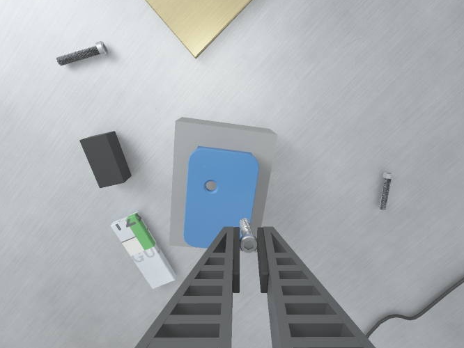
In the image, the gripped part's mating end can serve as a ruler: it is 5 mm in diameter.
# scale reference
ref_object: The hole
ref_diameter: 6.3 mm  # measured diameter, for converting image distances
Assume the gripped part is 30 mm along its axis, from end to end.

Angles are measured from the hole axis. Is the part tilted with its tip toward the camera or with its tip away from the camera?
It's tilted 6.3° with its tip away from the camera.

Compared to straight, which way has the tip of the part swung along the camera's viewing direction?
Away from the camera

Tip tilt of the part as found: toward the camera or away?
As found, the tip is tilted 6.3° away from the camera.

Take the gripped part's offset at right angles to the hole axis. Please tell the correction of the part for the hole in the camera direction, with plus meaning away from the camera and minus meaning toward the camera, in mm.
-12 mm

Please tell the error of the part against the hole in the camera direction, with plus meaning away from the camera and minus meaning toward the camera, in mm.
+12 mm

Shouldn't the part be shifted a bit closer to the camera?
Yes

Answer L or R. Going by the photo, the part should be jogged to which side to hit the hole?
L

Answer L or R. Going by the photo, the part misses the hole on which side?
R

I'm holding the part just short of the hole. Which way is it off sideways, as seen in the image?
Right.
